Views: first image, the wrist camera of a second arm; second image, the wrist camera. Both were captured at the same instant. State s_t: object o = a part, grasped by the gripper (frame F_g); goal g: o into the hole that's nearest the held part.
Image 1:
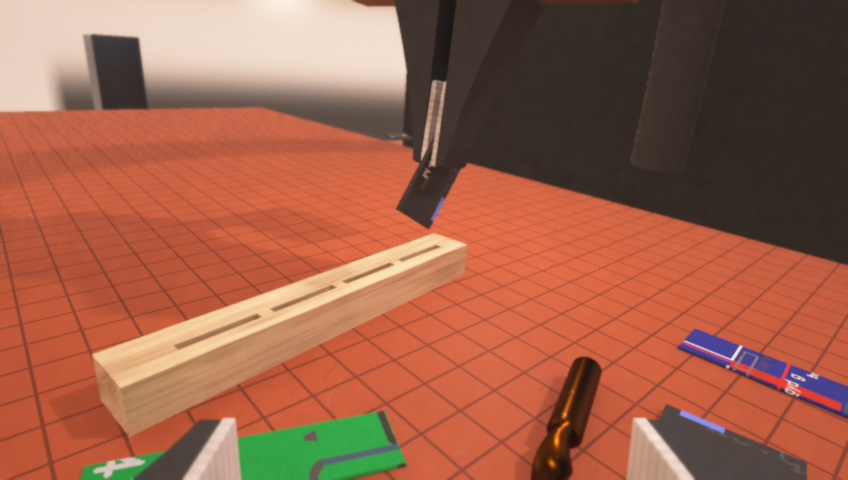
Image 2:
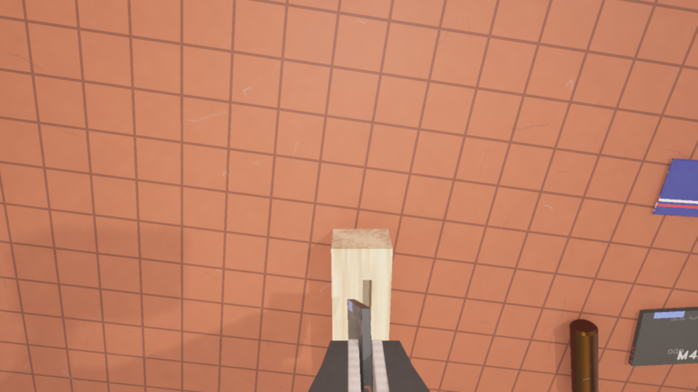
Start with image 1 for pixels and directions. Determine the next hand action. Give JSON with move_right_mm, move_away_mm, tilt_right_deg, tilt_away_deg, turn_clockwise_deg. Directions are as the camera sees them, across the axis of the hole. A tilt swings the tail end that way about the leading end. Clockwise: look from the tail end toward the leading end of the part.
{"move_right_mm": 3.9, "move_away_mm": -3.0, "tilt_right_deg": -24, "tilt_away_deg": -22, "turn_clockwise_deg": 0}
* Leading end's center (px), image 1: (413, 219)
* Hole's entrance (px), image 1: (420, 252)
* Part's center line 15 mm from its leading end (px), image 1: (430, 187)
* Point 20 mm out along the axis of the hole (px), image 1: (423, 206)
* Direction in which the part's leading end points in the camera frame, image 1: [-0.46, 0.89, -0.02]
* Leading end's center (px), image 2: (351, 342)
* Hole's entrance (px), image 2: (366, 313)
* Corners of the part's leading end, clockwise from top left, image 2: (347, 299), (354, 298), (356, 386), (349, 387)
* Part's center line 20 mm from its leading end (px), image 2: (360, 356)
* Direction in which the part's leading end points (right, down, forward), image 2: [-0.09, 0.20, 0.97]
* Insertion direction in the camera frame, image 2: [0.00, -0.34, 0.94]
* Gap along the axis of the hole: 13 mm
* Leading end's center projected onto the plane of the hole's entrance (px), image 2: (351, 313)
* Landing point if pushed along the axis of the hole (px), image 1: (411, 249)
